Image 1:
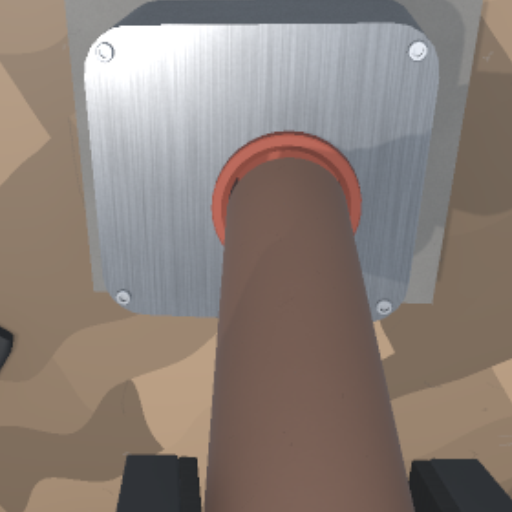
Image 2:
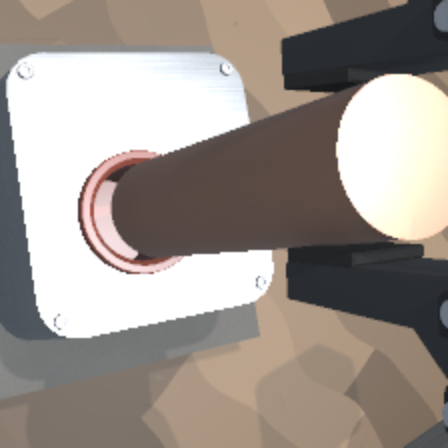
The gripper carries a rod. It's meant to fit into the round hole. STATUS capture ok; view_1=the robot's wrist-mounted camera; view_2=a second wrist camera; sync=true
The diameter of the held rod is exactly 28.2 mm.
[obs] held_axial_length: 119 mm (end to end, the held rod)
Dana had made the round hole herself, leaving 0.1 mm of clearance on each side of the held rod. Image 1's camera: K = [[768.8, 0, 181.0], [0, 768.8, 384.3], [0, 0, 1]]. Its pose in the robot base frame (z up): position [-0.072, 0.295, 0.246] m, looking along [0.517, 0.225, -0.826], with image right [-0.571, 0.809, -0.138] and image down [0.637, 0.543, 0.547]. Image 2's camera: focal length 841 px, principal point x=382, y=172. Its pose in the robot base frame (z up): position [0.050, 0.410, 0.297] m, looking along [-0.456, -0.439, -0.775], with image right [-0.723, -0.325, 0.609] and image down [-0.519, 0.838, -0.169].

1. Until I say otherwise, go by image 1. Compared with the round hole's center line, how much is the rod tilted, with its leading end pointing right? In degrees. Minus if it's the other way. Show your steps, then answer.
Leading end at x=286, y=215
50 mm back along its center line: x=294, y=332
If it were straight, that would be at x=279, y=316
The difference has a component of 16.1 px right
At about 5.53 px/mm, that's 16.1 / 5.53 = 2.9 mm
Its back end leans asin(2.9 / 50) = 3° that way, so its leading end points left
Answer: -3
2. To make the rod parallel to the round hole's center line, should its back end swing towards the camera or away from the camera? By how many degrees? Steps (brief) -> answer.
If it were straight, the rod would be seen about 21° from end-on
It's seen about 25° from end-on
Its back end leans 25 - 21 = 4° away from the camera, so its leading end points towards the camera
Answer: towards, 4°
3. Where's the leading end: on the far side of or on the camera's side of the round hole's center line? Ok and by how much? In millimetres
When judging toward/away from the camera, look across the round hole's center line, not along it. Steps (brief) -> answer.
Image 1: leading end at x=286, y=215, round hole at x=285, y=210
Image 2: leading end at x=160, y=207, round hole at x=144, y=211
Let g be the gap along the axis, d the offset away from image 1's camera, and s the offset to the right in image 1
s ≈ 0.3 mm
In image 1 it looks 1.2 mm out along the axis: 0.35 g + 0.94 d = 1.2
In image 2 it looks 4.4 mm out along the axis: 0.4 g - 0.9 d - 0.2 s = 4.4
Solving: g = 7.6 mm, d = -1.6 mm
Answer: camera's side, 1.6 mm
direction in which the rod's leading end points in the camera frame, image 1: [0.08, -0.60, 0.79]
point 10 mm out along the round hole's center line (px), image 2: x=158, y=206
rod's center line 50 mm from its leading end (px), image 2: x=235, y=192
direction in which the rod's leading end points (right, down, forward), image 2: [-0.57, 0.11, 0.82]
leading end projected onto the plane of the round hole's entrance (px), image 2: x=150, y=211
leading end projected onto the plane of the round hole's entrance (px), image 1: x=287, y=204
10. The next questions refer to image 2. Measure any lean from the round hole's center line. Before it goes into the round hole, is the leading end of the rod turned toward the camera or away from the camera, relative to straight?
away
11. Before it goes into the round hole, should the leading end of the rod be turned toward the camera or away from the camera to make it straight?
toward
